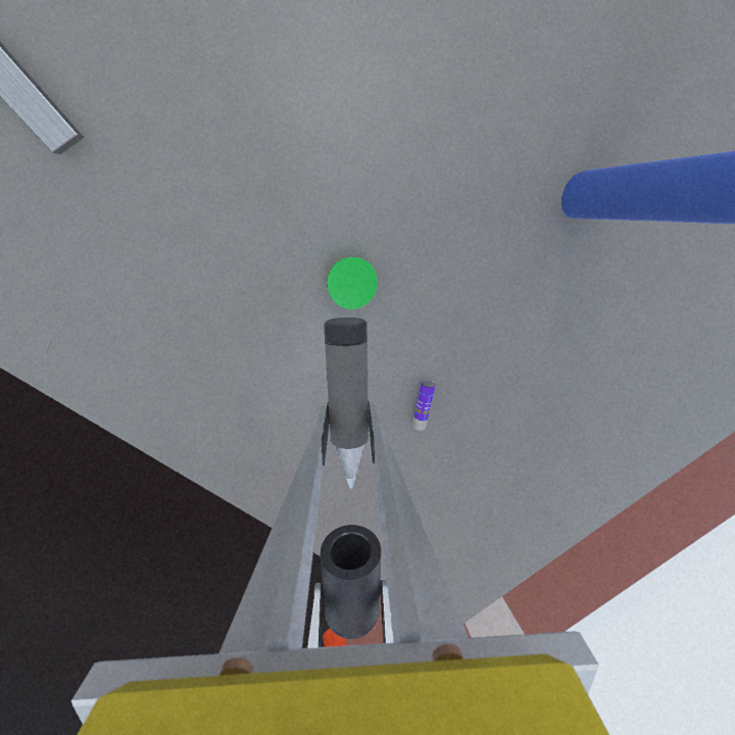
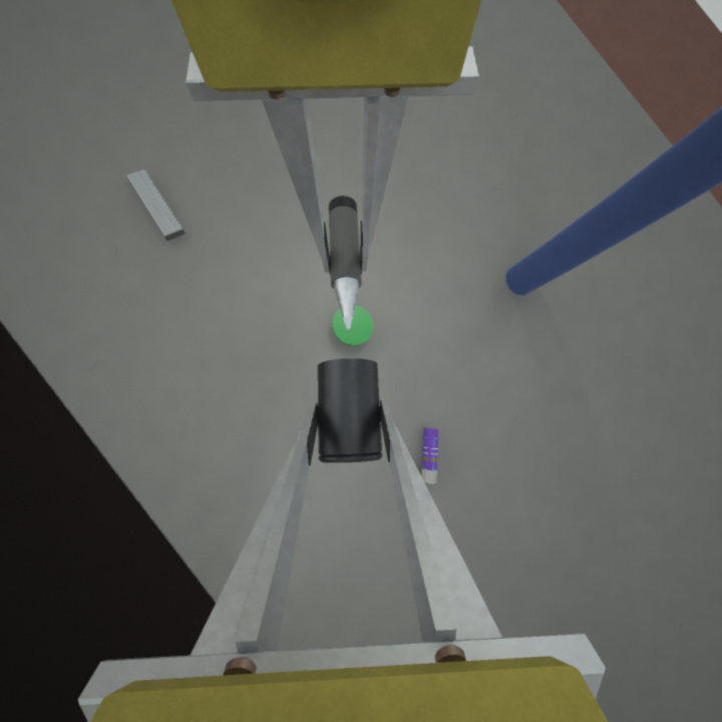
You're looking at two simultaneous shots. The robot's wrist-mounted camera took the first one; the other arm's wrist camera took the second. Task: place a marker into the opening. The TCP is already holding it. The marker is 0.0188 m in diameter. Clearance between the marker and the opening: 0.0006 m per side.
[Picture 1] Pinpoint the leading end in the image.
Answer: (351, 487)
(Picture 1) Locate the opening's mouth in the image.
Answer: (350, 549)
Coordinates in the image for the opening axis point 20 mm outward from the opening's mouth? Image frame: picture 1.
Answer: (350, 520)
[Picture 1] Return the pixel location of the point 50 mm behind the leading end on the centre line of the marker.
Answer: (348, 400)
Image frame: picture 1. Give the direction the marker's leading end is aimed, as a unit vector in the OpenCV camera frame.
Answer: [0.01, 0.94, 0.34]
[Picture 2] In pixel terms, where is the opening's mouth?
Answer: (347, 365)
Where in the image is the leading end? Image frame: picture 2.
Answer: (348, 329)
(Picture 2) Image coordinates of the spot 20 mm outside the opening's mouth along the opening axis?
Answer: (346, 328)
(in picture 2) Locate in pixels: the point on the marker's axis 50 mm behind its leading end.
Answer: (344, 255)
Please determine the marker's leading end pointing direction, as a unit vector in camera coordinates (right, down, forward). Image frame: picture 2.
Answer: [0.05, 0.96, -0.28]
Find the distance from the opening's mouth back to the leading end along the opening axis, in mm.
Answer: 25.3 mm
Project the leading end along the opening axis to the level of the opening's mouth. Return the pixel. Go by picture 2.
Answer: (349, 371)
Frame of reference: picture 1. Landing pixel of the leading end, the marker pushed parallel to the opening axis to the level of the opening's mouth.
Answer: (351, 522)
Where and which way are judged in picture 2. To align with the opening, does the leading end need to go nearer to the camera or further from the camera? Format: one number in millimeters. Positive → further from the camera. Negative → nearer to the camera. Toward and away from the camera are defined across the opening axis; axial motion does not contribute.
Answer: -16.7
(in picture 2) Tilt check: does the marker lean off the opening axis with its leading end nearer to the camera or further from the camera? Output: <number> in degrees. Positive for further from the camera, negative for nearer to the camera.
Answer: -3
